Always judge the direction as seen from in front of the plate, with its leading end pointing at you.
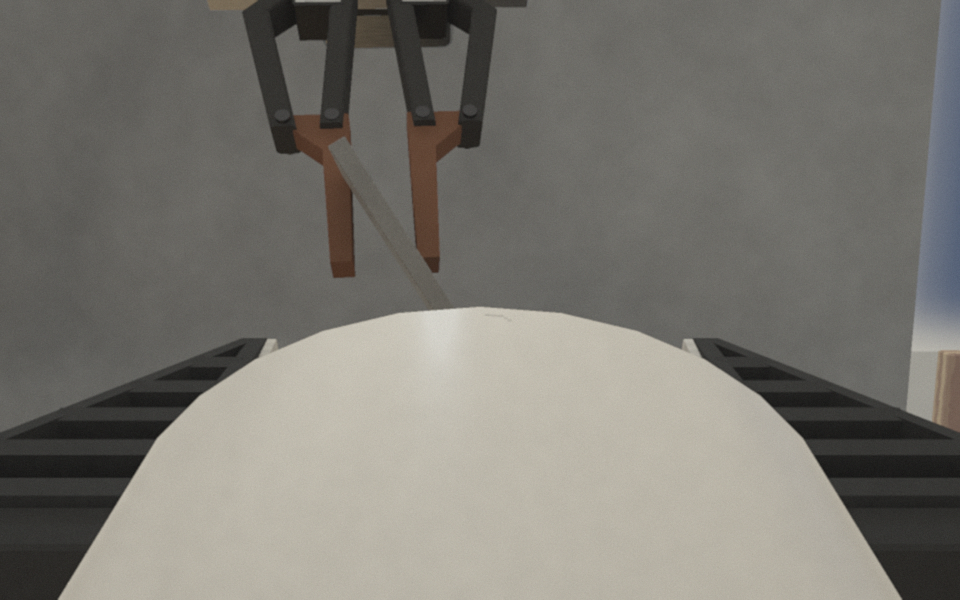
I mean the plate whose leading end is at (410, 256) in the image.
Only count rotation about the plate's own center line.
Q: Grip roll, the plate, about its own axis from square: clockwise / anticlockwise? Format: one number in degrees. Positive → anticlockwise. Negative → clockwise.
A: 29.4
